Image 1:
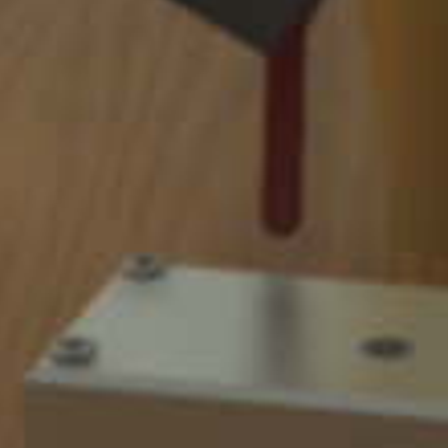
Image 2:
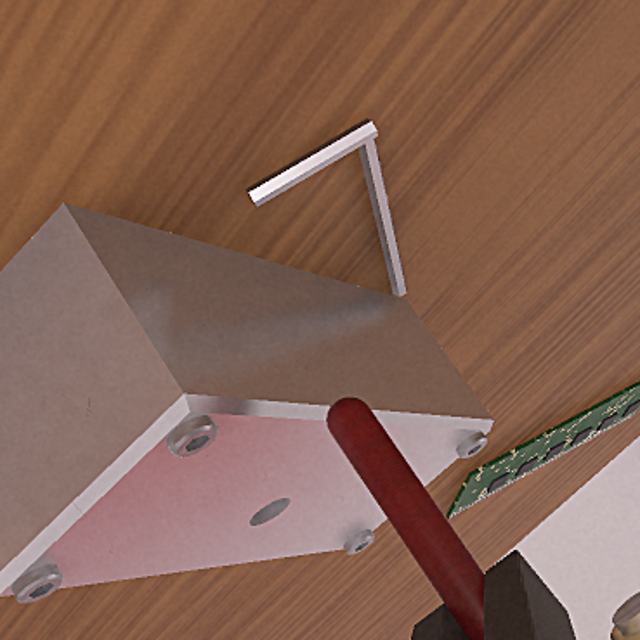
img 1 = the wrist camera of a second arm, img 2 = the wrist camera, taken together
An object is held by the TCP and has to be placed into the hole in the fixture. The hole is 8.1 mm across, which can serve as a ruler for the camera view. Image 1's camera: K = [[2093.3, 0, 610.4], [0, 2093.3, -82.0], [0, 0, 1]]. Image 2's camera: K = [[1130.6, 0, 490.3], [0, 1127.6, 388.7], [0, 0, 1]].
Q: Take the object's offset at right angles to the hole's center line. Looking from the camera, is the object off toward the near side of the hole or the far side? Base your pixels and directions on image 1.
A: Far side
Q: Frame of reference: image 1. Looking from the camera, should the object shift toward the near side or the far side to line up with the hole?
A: Near side
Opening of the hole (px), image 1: [386, 348]
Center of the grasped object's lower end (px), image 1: [281, 237]
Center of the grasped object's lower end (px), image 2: [337, 402]
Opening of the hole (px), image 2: [270, 511]
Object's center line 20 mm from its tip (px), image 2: [411, 511]
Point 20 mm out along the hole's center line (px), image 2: [329, 606]
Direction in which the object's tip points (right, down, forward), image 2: [-0.57, -0.77, 0.29]
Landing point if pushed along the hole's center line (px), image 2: [325, 384]
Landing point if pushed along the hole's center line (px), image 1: [280, 256]
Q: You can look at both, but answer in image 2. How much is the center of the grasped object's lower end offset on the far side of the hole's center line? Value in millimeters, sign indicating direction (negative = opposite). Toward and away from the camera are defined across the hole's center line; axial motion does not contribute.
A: -36
